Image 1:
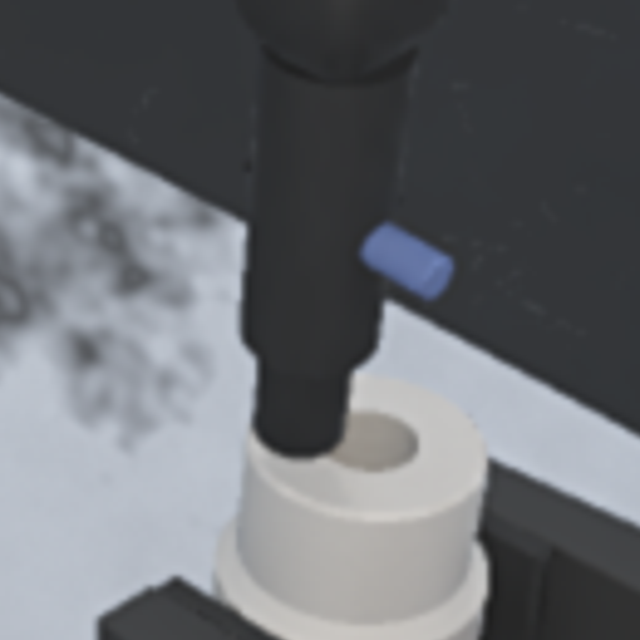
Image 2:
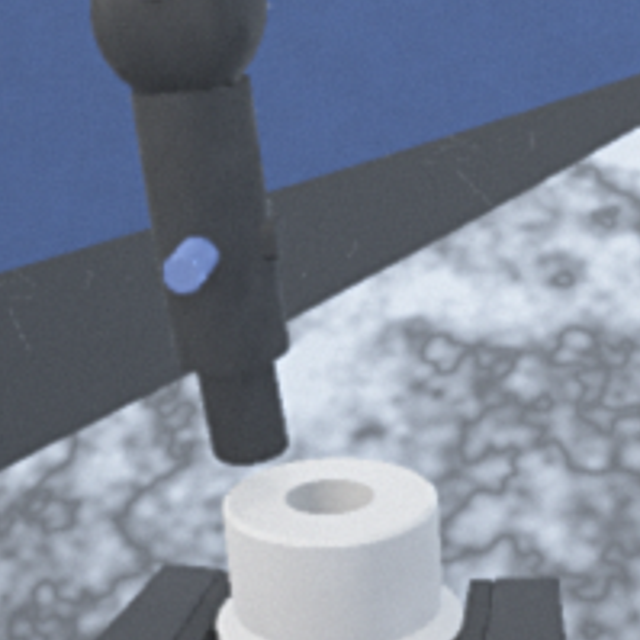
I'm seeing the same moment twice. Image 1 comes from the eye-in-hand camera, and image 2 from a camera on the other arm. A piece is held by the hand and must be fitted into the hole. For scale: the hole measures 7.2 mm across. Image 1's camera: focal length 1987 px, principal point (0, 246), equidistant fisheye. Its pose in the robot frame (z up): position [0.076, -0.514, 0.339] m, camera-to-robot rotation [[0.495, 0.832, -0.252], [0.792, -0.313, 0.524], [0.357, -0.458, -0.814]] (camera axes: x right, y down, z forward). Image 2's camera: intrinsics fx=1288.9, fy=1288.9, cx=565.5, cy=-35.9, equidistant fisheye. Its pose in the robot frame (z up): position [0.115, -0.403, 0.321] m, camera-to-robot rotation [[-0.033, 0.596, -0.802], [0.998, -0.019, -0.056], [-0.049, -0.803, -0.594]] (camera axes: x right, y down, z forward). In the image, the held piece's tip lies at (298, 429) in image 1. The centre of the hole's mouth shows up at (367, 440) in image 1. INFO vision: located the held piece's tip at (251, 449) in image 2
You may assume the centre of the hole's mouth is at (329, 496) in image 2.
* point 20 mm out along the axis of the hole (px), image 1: (397, 185)
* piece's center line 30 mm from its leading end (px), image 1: (339, 39)
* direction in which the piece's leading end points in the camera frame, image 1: [0.01, 0.80, 0.60]
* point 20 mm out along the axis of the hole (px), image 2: (314, 252)
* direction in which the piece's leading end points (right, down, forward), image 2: [0.10, 0.99, 0.09]
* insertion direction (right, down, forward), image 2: [0.02, 1.00, 0.01]
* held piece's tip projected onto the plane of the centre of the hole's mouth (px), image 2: (255, 487)
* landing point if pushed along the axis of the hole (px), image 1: (294, 469)
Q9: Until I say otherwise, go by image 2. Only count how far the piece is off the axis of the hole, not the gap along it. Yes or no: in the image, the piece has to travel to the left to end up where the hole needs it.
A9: No
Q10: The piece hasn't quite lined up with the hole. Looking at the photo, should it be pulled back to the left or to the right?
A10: It should be pulled back to the right.
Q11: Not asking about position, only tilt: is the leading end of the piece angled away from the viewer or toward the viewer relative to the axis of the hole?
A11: away
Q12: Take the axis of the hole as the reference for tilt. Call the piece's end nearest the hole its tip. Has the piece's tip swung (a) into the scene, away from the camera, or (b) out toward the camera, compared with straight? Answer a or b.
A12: a
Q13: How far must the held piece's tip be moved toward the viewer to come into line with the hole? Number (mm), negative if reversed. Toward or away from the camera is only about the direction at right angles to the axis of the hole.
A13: 3
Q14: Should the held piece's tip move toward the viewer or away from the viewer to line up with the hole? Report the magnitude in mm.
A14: toward, 3 mm
